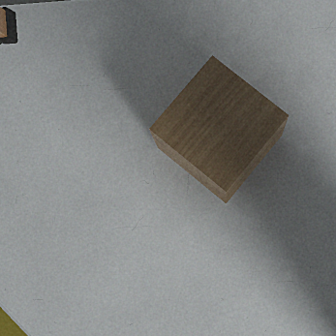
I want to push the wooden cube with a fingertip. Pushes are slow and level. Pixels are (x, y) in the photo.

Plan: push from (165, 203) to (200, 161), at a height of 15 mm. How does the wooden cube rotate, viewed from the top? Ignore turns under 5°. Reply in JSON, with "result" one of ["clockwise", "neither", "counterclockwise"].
{"result": "neither"}
